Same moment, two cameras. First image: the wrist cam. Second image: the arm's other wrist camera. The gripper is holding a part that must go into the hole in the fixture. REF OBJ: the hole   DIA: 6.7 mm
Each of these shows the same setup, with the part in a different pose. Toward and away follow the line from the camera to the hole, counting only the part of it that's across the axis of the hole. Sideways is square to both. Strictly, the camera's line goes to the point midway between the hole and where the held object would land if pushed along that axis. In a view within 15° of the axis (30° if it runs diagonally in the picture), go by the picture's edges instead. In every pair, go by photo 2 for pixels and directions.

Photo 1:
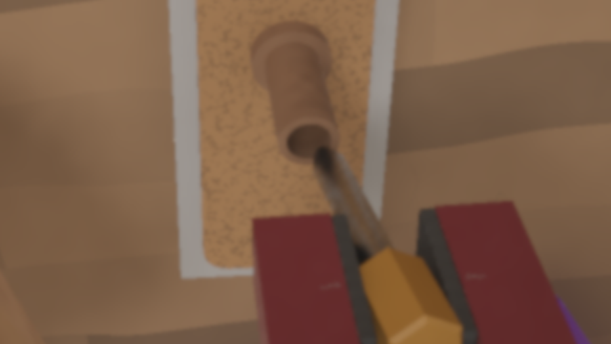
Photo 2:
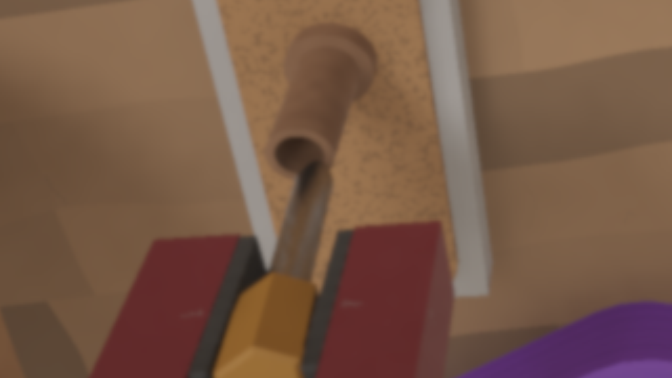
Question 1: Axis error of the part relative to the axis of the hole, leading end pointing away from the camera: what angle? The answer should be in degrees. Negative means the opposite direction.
13
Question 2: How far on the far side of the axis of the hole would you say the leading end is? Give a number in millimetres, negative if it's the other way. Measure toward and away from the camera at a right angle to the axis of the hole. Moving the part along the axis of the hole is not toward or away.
1.3

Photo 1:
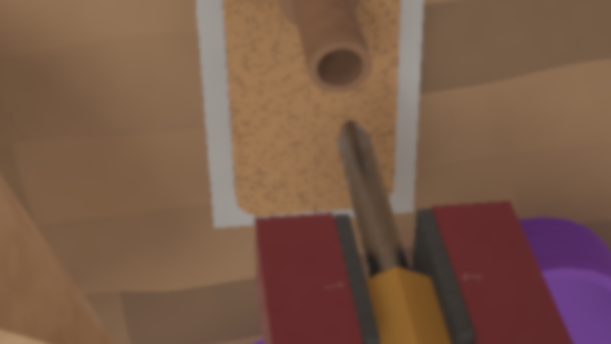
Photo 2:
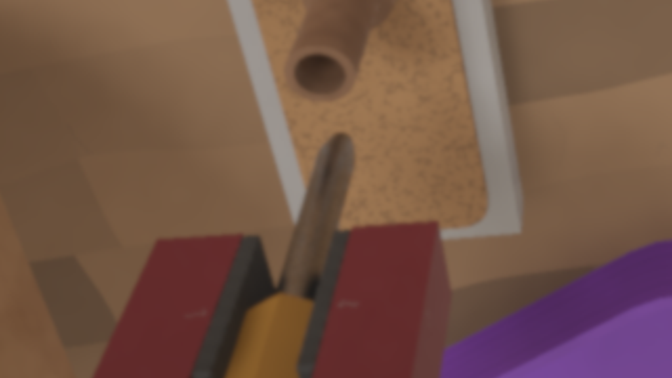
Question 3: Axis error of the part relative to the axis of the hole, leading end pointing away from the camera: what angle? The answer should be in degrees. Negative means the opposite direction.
-2
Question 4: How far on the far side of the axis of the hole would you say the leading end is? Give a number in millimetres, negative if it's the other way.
8.3

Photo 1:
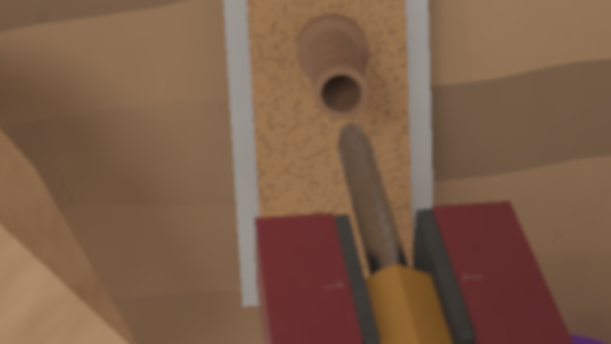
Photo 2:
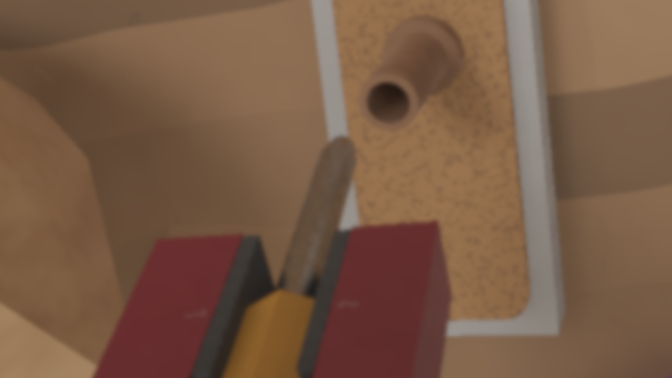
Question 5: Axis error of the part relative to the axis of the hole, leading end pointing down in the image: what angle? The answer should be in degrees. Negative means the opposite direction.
-16
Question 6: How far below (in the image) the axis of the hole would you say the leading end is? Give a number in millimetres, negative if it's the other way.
-2.3

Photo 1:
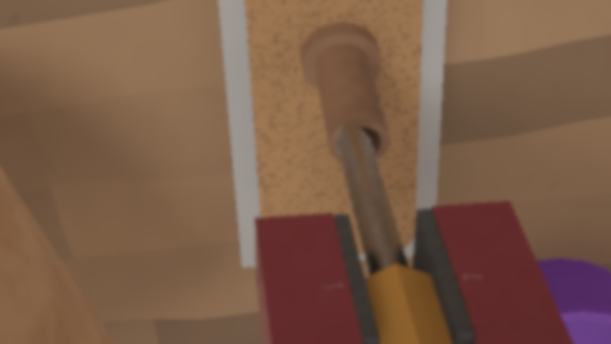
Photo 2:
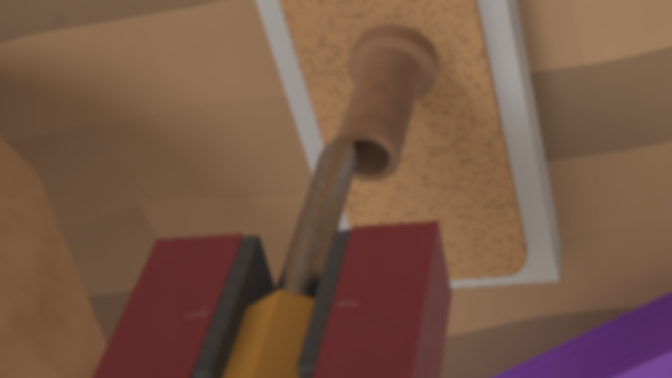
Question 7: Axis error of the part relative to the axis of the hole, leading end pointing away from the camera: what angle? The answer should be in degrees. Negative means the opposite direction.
3
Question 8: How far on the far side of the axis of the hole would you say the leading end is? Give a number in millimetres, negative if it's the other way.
-3.5

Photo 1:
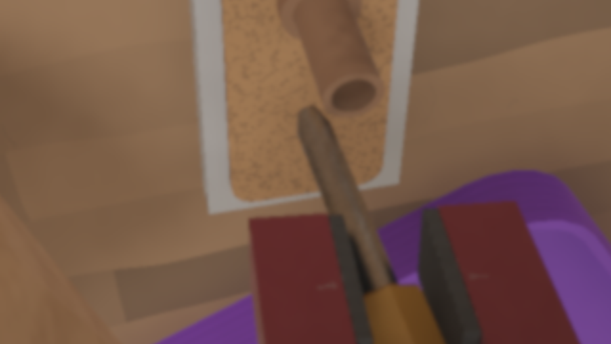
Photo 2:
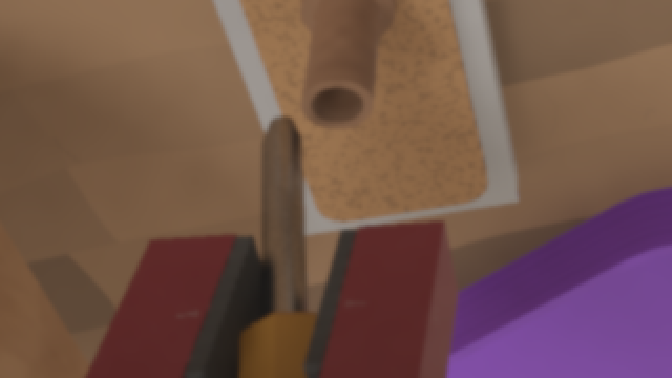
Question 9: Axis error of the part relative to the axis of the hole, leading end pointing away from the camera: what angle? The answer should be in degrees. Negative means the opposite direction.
-6
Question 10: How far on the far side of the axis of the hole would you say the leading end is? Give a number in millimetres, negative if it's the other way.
2.7
